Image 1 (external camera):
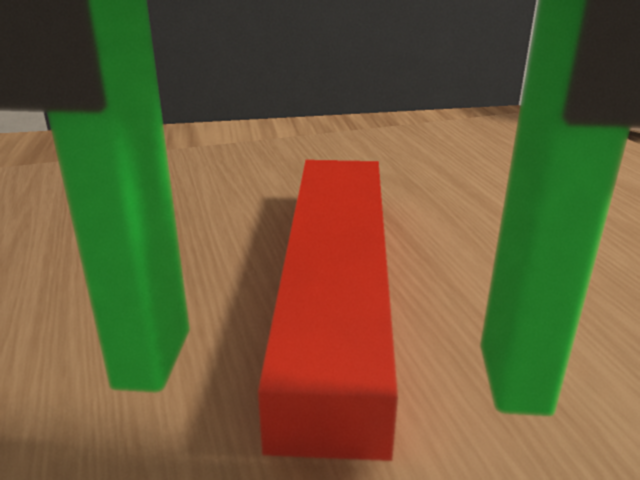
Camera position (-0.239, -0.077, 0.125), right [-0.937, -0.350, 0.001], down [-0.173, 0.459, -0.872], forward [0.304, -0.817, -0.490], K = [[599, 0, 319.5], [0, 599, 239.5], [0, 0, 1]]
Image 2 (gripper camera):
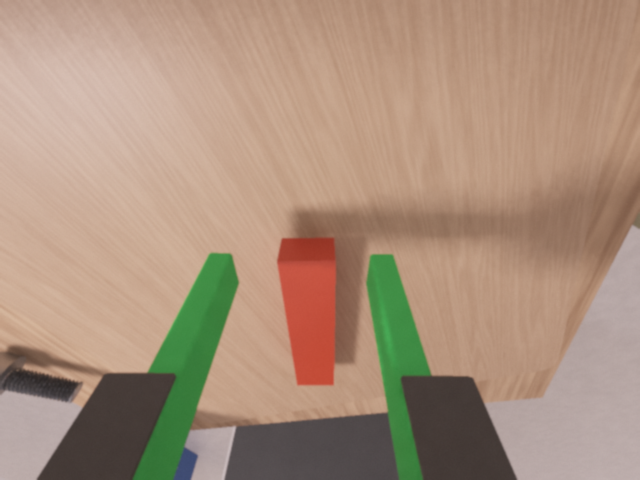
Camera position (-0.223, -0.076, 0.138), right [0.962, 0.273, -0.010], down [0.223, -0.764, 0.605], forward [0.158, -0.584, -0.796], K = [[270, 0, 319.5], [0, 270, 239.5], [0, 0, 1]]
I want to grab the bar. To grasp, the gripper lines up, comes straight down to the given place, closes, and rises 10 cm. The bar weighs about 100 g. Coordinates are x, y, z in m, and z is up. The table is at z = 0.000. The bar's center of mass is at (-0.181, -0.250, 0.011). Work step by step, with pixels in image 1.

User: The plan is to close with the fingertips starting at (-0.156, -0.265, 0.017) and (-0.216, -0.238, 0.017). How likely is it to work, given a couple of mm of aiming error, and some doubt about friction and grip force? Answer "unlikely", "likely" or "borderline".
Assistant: Open fingertips: (288, 224) and (428, 291)
Their height above the table: 0.017 m
Way in: a finger hits the bar at (305, 203).
Answer: unlikely
